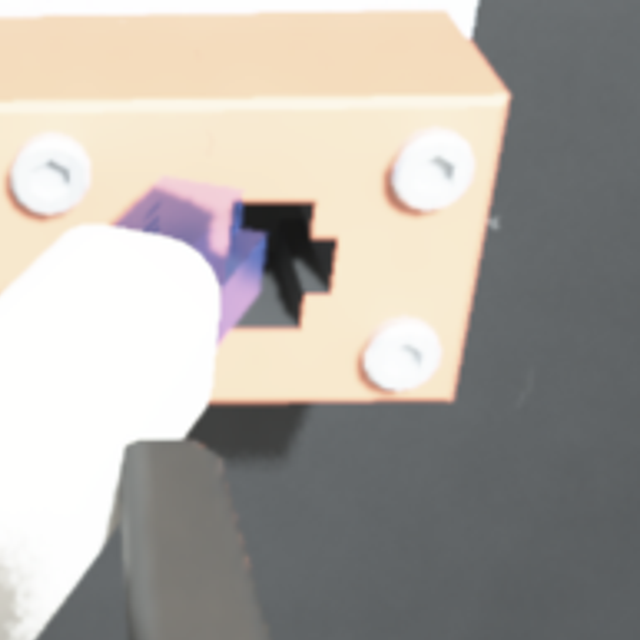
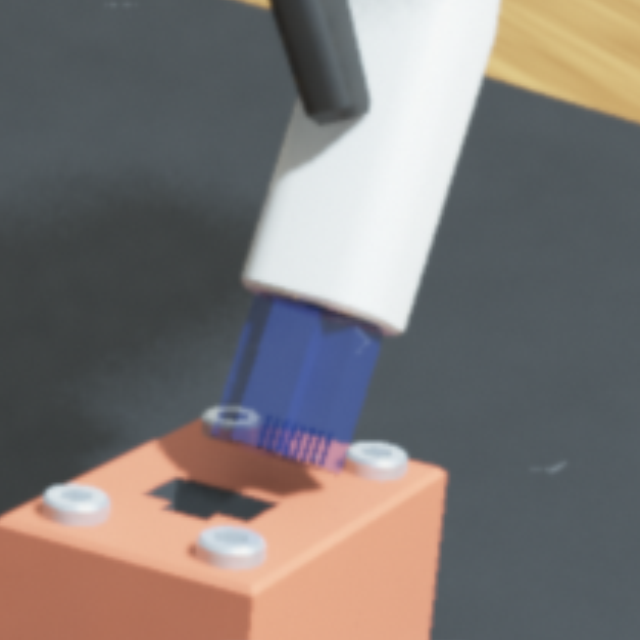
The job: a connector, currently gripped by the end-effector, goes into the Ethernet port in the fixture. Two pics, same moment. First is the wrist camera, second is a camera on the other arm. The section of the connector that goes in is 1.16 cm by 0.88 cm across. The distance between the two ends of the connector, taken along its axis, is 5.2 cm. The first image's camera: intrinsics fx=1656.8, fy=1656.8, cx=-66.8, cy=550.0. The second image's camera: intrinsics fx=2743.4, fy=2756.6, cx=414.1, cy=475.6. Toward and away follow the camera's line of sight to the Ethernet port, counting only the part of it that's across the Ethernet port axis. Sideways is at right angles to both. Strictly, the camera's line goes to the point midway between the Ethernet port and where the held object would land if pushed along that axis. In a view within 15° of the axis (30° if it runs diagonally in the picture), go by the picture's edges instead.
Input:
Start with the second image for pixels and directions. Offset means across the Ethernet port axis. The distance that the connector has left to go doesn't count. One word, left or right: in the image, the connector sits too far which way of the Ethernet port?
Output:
right

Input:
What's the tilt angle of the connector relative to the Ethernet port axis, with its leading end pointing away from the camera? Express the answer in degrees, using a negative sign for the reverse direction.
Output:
-22

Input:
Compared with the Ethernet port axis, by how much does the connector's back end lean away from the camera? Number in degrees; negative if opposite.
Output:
+22

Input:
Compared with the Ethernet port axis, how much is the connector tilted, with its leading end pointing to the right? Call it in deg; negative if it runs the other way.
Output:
-13

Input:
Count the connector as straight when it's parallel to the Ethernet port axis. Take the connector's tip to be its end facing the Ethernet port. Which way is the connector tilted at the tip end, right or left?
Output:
Left

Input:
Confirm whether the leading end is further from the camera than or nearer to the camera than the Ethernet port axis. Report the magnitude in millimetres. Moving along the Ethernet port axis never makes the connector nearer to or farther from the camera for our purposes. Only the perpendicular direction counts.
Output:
Further, 4.1 mm

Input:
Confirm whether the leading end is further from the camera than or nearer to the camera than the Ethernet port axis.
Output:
Further
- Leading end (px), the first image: (197, 249)
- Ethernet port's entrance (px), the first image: (267, 267)
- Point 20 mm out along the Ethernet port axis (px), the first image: (306, 389)
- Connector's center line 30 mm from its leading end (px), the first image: (50, 418)
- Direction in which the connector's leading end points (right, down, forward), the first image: [0.45, -0.51, 0.73]
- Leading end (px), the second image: (275, 456)
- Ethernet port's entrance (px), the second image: (211, 499)
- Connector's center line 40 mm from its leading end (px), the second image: (395, 70)
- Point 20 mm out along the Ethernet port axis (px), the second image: (226, 300)
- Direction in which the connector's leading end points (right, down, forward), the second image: [-0.29, 0.95, -0.06]
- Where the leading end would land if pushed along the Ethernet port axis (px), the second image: (272, 489)
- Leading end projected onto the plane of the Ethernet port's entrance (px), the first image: (193, 231)
